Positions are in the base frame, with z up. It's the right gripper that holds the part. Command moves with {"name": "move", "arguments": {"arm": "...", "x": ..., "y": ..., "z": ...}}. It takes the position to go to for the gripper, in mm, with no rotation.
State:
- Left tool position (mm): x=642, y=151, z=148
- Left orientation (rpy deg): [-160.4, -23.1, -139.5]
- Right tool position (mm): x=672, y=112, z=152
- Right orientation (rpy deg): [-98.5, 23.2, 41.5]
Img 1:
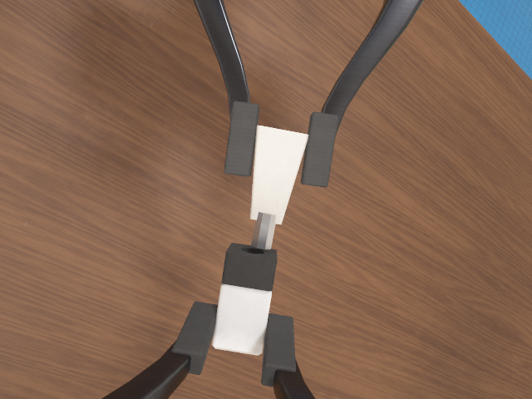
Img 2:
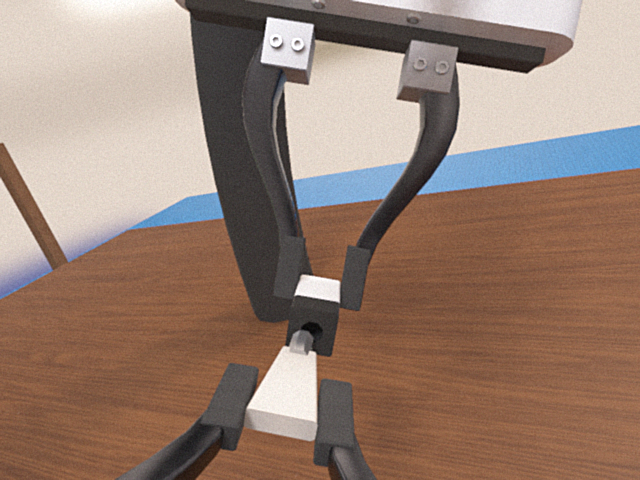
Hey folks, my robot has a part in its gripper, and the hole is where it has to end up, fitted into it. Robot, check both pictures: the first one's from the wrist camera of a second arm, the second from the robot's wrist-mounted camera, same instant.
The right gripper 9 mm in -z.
{"name": "move", "arguments": {"arm": "right", "x": 672, "y": 112, "z": 143}}
